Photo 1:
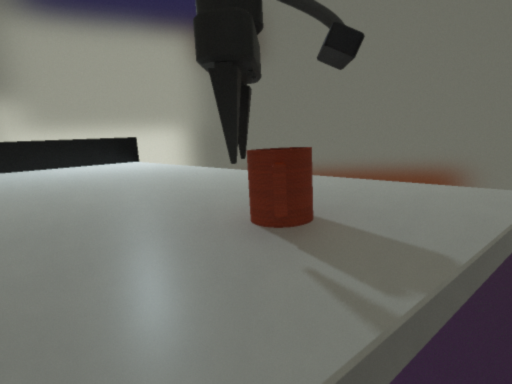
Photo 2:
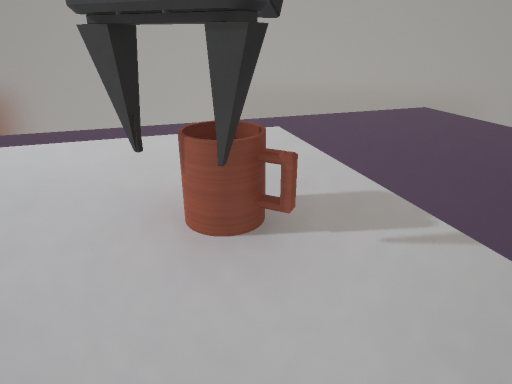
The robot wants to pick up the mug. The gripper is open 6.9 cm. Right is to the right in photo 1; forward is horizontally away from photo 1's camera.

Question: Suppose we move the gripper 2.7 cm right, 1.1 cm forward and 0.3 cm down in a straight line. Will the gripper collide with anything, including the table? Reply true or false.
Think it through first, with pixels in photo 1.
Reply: Path of the gripper's tip: (239, 161) to (262, 161)
Height above the table: 6.7 cm to 6.4 cm
After 1.5 cm, a finger hits the mug at (250, 150).
Answer: true
